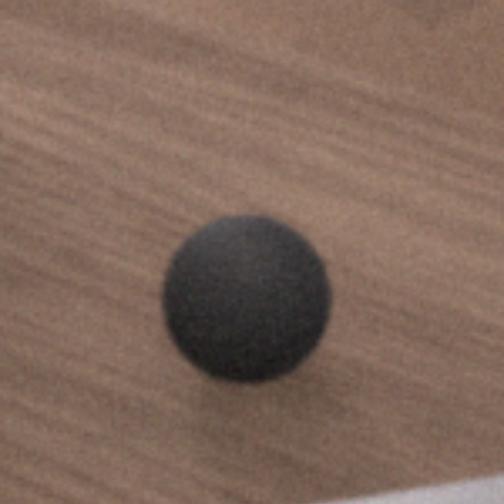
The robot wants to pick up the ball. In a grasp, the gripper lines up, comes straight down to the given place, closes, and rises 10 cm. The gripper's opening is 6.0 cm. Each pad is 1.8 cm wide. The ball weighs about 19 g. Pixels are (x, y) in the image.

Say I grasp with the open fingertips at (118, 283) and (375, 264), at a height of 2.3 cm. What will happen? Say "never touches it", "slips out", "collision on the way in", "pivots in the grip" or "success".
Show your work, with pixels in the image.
Way in: clear.
The fingers overlap it by 1.6 cm from their tips.
Width at the pads: 3.7 cm
Once gripped, the pads press on it about 10° from head-on.
Weight: about 19 g
Center of mass: (246, 299), 0.5 cm horizontally from the middle of where it's gripped
The pads can hold that.
Answer: success
